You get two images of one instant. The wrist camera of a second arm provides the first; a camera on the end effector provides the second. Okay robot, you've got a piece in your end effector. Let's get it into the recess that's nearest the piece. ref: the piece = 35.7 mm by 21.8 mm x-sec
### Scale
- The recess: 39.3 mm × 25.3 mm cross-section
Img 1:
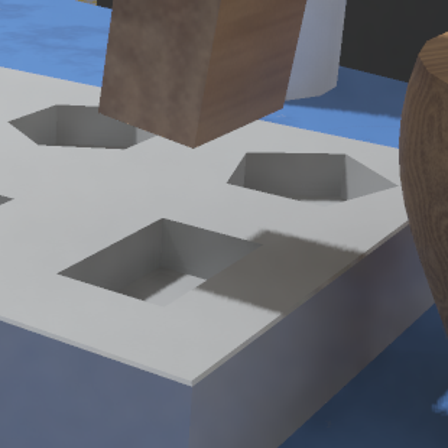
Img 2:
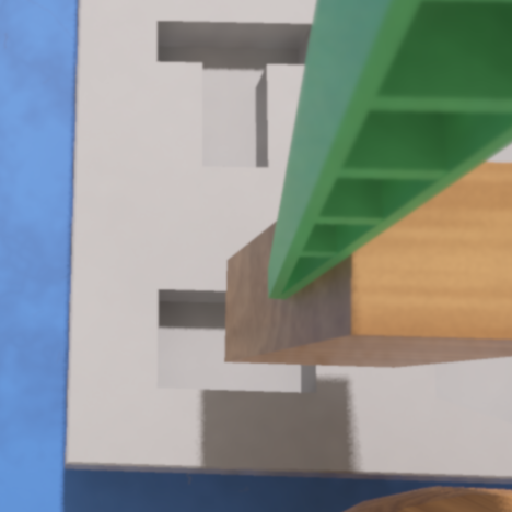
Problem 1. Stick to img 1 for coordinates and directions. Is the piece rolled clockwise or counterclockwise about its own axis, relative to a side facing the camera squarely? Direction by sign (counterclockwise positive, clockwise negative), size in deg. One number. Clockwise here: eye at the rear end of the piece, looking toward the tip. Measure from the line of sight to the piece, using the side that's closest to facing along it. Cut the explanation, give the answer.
-28

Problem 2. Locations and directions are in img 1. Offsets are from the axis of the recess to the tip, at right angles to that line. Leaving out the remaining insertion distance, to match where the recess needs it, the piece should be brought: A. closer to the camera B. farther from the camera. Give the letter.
A

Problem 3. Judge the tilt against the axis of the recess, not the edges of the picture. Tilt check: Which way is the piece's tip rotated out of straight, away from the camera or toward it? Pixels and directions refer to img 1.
The tip is rotated 3° away from the camera.

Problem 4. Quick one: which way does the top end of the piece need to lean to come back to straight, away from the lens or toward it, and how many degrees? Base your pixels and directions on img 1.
Away from the lens, 3°

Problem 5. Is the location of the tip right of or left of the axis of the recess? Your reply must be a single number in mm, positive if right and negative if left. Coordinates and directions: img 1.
4.6
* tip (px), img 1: (193, 110)
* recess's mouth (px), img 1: (163, 258)
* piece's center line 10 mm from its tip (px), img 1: (202, 61)
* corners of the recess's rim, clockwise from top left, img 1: (56, 273), (162, 217), (263, 244), (164, 307)
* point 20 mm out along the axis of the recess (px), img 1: (167, 165)
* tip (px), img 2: (310, 313)
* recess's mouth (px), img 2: (236, 340)
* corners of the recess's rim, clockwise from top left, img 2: (158, 289), (314, 293), (316, 392), (157, 387)
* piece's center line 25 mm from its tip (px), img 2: (357, 297)
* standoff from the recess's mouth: 29.0 mm
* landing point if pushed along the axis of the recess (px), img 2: (271, 341)
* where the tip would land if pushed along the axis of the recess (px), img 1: (185, 246)
